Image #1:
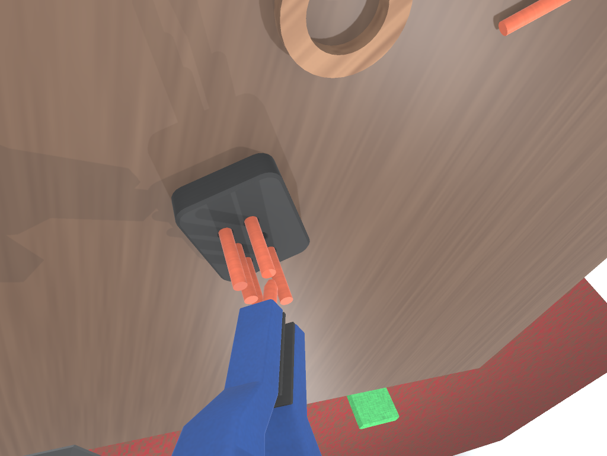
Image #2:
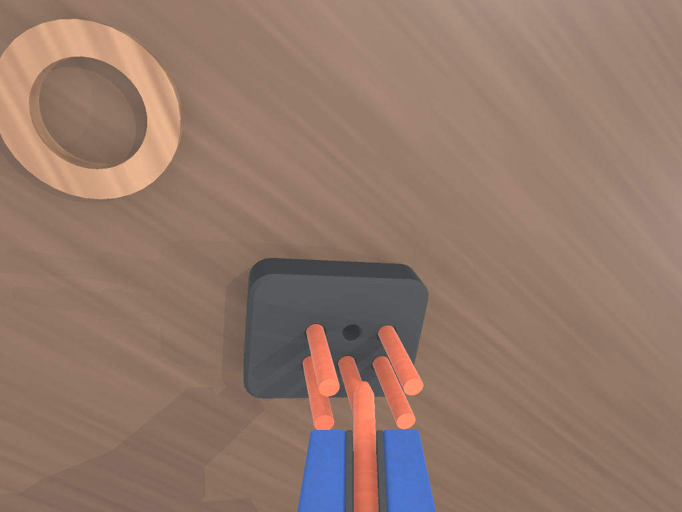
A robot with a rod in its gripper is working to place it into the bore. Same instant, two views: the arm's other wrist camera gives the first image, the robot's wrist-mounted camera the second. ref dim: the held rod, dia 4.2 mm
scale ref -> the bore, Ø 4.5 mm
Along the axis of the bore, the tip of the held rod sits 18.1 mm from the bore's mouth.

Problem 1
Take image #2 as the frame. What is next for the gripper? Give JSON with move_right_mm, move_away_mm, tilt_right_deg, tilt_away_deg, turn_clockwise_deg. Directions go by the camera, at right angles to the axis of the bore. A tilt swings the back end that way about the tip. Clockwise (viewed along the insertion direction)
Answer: {"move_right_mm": 1.5, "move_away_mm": -0.6, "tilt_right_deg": 15, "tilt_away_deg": -12, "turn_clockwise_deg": 0}
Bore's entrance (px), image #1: [260, 237]
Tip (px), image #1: [271, 281]
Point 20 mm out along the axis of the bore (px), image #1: [277, 286]
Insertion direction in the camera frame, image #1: [-0.31, -0.72, 0.62]
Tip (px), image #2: [363, 384]
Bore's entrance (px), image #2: [351, 333]
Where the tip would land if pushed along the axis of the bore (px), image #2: [346, 337]
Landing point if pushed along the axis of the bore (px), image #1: [256, 237]
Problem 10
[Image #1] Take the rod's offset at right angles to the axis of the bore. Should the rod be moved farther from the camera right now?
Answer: Yes
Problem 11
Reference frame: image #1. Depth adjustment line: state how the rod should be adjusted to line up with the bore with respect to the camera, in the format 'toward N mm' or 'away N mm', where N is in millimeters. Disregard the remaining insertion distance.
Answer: away 0.9 mm
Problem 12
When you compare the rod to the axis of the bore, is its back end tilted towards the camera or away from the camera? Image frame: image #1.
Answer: Towards
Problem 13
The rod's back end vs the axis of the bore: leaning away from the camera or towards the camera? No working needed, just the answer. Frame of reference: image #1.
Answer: Towards
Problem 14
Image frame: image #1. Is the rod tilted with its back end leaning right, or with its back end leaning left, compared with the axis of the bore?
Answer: Left
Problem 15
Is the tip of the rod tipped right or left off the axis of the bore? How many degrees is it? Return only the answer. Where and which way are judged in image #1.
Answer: Right, 18 degrees
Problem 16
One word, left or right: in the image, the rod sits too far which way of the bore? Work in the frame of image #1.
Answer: left
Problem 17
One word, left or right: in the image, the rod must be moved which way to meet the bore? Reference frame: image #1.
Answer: right
